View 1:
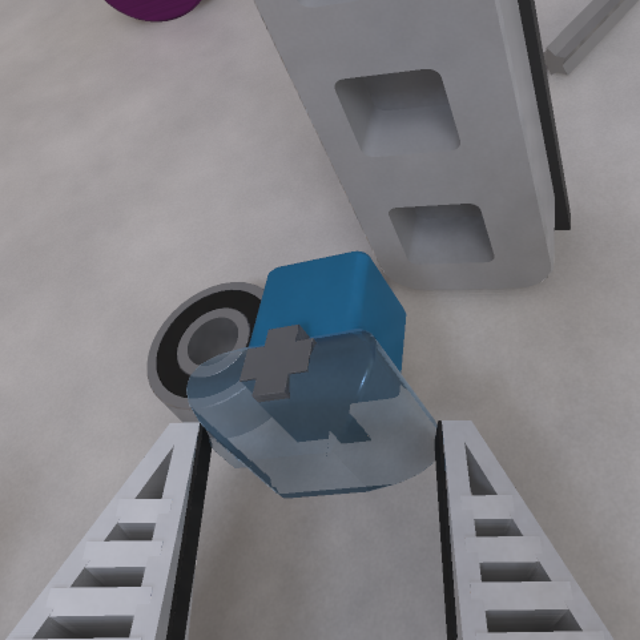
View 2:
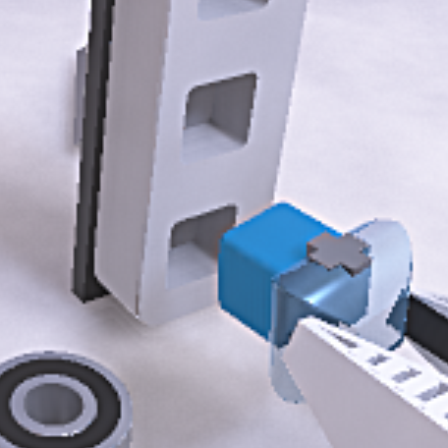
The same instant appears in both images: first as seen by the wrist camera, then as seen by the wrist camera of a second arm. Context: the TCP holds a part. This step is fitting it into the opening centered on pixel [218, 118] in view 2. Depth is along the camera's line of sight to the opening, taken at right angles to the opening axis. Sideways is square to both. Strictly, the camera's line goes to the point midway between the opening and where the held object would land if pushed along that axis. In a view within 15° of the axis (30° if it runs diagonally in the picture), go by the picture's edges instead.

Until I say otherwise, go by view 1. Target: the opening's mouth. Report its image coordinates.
(398, 115)
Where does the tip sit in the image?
(338, 291)
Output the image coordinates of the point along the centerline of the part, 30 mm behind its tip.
(313, 437)
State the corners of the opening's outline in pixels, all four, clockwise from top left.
(330, 80), (438, 67), (463, 149), (364, 157)
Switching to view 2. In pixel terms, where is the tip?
(251, 253)
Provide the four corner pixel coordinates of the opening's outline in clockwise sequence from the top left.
(188, 88), (258, 70), (246, 147), (178, 167)
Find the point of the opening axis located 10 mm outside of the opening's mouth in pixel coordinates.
(244, 136)
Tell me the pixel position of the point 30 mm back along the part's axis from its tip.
(355, 320)
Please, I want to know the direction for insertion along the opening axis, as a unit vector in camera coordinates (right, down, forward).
[-0.51, -0.43, 0.74]
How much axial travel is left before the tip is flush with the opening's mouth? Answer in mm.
30 mm
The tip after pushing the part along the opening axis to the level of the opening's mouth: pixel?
(172, 190)
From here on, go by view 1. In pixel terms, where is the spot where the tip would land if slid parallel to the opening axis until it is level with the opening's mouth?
(367, 178)
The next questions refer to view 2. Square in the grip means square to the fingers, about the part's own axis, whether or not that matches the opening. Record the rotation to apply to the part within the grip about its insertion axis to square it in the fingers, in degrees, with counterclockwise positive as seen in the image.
-24.1°
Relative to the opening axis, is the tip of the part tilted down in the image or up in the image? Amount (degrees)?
down, 5.1°
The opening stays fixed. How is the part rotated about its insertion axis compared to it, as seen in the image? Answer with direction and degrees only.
counterclockwise 7.2 degrees
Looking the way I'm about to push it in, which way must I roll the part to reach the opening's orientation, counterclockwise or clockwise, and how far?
Clockwise, 7.2°.
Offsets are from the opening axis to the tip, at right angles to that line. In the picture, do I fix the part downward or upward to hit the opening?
Fix it upward in the picture.
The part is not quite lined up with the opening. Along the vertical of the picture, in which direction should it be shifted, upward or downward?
Upward
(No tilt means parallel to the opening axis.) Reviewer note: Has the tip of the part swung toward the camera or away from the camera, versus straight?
The tip has swung 2.5° toward the camera.
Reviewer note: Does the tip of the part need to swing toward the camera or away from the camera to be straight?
The tip needs to swing 2.5° away from the camera.
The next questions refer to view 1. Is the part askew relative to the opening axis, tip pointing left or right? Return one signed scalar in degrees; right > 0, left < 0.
-3.7
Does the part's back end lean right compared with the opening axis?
yes
